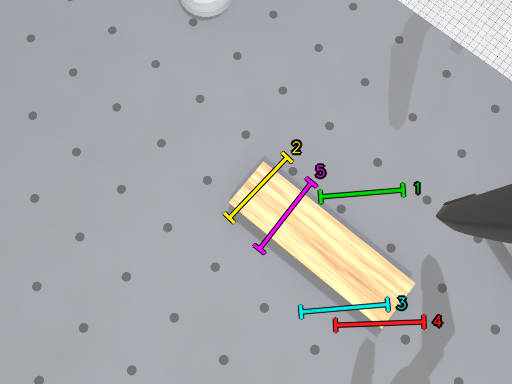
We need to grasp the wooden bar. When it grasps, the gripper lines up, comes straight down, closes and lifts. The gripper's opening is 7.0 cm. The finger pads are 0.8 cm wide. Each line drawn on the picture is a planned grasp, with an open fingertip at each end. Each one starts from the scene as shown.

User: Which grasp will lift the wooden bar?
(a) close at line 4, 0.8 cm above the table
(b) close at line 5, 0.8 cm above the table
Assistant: (b)
